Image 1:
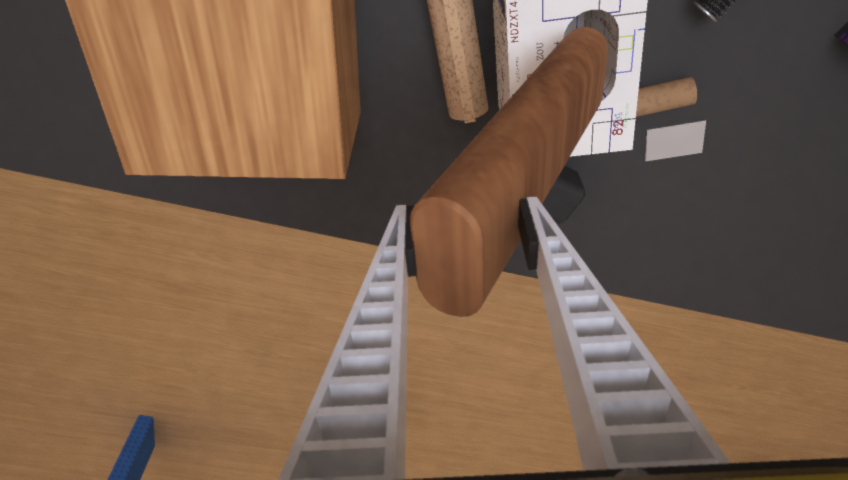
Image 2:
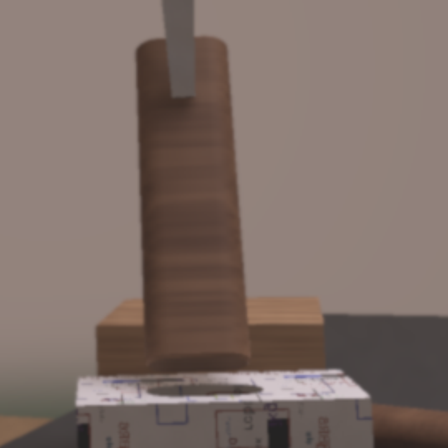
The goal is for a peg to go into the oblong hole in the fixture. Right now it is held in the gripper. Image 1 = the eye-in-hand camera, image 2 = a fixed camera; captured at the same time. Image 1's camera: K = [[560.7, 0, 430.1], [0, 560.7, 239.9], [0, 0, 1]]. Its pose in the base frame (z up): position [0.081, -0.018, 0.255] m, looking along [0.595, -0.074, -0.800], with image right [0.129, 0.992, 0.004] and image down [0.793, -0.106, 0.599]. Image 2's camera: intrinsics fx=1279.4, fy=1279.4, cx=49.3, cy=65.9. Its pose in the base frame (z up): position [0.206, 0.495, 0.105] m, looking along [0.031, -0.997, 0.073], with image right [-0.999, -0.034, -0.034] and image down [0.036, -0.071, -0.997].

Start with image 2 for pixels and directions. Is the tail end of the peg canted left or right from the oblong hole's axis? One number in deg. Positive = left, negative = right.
+1
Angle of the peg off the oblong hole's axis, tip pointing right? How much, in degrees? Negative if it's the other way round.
+1
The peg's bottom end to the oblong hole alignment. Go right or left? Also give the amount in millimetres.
right, 2.0 mm
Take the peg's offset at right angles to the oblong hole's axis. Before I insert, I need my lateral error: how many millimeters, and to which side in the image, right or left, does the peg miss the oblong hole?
2.0 mm, left
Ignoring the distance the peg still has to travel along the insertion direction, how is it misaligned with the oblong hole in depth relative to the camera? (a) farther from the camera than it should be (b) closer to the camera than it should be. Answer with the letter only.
a
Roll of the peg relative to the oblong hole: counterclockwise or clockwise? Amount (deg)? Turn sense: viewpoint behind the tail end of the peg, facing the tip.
clockwise, 4°
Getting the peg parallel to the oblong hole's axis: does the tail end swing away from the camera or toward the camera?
toward
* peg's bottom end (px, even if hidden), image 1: [582, 72]
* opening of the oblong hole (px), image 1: [589, 60]
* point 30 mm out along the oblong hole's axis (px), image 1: [608, 87]
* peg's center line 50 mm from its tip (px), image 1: [545, 124]
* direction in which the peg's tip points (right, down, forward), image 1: [0.44, -0.57, 0.70]
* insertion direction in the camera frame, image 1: [0.00, -0.60, 0.80]
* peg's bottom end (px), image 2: [197, 364]
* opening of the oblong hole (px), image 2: [204, 390]
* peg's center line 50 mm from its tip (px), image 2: [190, 234]
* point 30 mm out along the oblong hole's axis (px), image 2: [200, 303]
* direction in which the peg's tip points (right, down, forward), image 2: [-0.01, 0.86, -0.51]
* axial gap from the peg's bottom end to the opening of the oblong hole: 8.1 mm
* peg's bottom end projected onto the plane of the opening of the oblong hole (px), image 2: [198, 387]
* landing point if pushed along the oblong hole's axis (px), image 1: [578, 65]
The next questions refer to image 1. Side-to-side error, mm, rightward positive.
-4.5 mm
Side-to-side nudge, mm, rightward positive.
4.5 mm
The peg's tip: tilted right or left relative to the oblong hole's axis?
right
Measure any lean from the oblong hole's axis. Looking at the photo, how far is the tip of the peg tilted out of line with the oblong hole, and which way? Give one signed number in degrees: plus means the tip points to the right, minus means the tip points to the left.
27°
